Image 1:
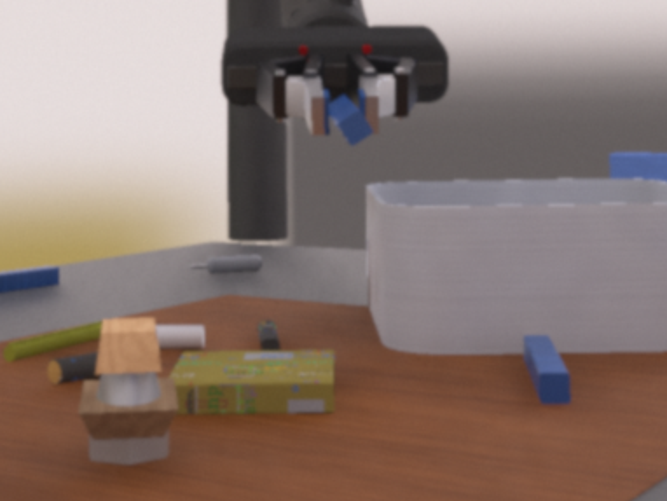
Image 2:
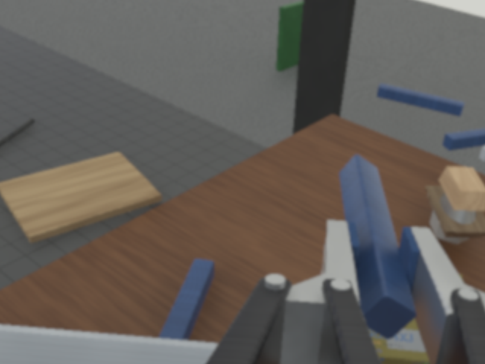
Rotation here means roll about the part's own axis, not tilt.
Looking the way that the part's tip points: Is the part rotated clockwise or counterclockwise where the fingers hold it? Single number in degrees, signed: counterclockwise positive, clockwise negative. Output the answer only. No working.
-32

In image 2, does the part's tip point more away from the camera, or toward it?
away

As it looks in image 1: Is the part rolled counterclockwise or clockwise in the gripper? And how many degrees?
32 degrees counterclockwise
